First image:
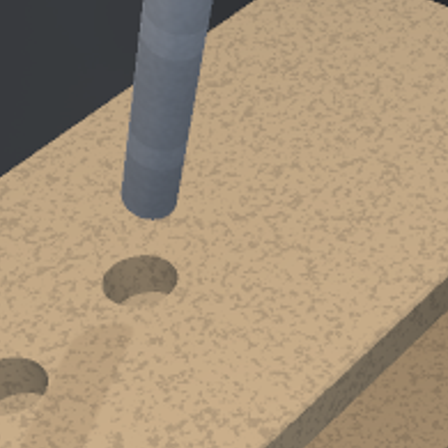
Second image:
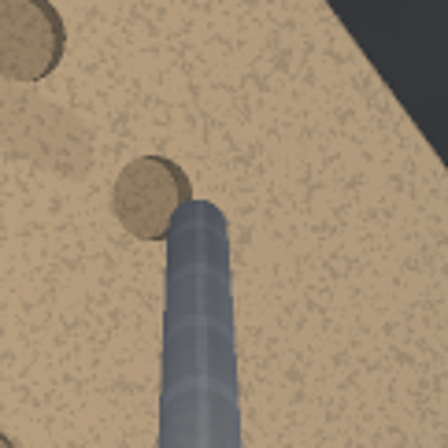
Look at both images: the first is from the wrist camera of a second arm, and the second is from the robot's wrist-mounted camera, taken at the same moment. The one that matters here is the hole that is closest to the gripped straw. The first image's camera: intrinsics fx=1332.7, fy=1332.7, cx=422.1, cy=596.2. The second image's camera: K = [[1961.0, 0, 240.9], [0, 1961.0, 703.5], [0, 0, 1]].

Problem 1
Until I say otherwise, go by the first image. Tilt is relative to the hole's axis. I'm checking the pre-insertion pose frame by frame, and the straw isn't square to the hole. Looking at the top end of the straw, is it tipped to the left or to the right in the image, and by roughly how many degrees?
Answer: To the right, about 13°
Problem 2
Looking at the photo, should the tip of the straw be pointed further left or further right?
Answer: It should be pointed further right.
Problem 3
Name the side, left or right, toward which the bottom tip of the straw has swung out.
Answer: left
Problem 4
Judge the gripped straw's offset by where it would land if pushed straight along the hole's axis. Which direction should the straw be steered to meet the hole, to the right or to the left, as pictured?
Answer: It should be steered to the left.
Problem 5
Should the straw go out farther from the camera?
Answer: No
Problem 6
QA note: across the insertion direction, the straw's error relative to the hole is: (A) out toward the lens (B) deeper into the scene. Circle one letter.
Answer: B
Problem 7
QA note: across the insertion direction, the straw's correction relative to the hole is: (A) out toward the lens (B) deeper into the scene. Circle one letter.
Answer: A
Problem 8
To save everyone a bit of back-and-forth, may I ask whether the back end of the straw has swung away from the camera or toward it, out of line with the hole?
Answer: Toward
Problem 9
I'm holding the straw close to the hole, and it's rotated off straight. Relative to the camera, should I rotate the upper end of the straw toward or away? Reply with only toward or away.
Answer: away
